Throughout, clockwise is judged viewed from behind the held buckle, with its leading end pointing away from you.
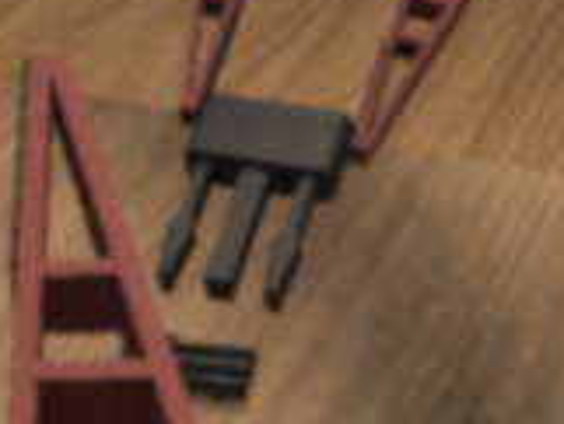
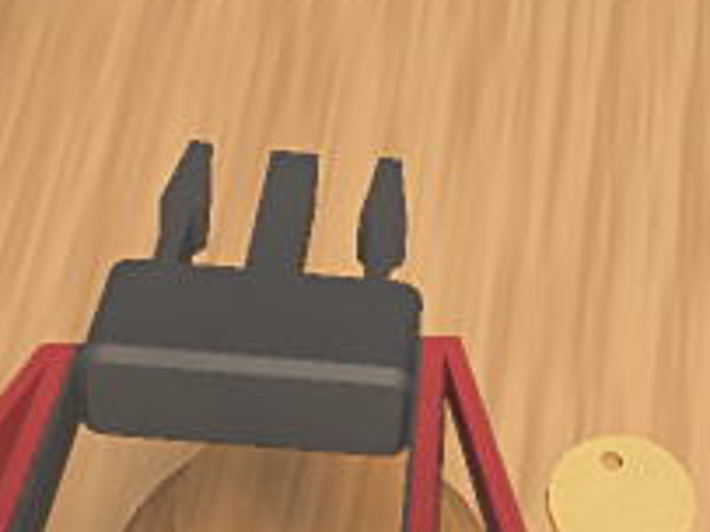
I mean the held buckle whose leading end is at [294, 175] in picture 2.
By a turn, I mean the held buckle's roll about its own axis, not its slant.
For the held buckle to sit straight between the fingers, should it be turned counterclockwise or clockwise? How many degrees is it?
counterclockwise, 7°
